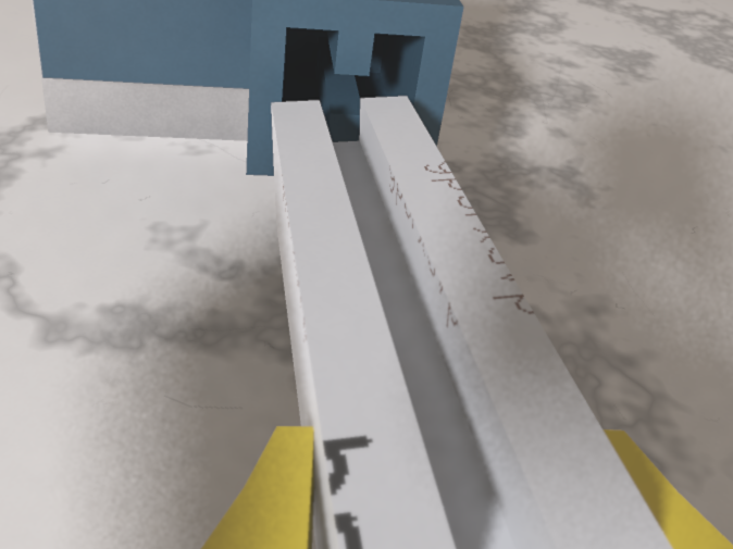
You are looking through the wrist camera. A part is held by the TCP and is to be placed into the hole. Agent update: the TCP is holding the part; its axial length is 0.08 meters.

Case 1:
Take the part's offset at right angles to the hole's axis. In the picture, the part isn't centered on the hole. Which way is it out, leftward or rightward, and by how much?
Leftward, 4 mm

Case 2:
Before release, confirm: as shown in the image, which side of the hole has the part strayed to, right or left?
Left

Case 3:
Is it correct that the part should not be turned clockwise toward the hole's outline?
No

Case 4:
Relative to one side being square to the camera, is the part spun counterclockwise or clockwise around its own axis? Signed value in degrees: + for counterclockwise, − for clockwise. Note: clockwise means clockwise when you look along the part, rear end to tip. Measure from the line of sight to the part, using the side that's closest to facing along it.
-16

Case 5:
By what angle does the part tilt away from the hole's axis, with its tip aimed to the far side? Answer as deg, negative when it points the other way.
3

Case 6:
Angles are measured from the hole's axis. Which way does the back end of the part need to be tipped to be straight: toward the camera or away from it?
The back end needs to be tipped away from the camera.

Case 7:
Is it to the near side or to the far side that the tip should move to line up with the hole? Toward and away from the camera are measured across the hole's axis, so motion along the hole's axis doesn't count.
Near side

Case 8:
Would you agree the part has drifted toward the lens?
No

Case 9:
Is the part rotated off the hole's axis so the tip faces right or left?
Left

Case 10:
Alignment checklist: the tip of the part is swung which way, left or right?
left
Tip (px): (339, 159)
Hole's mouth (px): (349, 95)
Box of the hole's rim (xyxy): [278, 28, 425, 154]
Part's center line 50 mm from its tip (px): (405, 374)
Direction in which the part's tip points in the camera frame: [-0.16, -0.46, 0.87]
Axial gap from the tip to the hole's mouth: 7 mm
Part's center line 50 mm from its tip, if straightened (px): (376, 398)
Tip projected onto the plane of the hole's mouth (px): (336, 138)
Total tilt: 5°
